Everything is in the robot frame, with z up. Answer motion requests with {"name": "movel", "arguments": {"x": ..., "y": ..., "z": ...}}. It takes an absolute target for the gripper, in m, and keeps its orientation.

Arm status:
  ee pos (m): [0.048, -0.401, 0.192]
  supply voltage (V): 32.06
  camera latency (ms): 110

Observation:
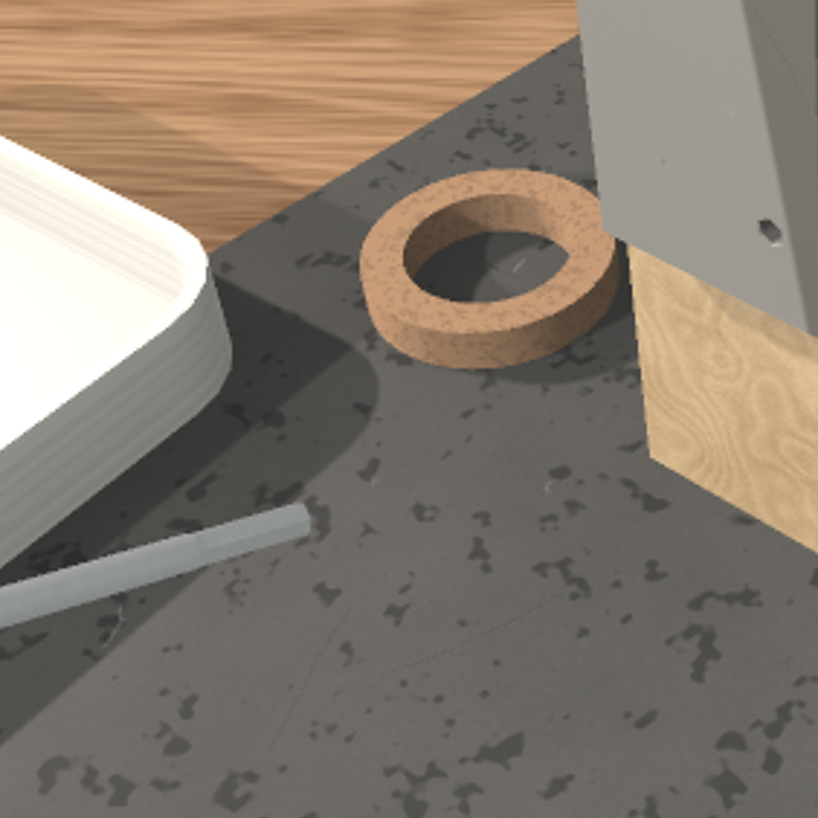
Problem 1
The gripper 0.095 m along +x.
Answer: {"name": "movel", "arguments": {"x": 0.143, "y": -0.401, "z": 0.192}}
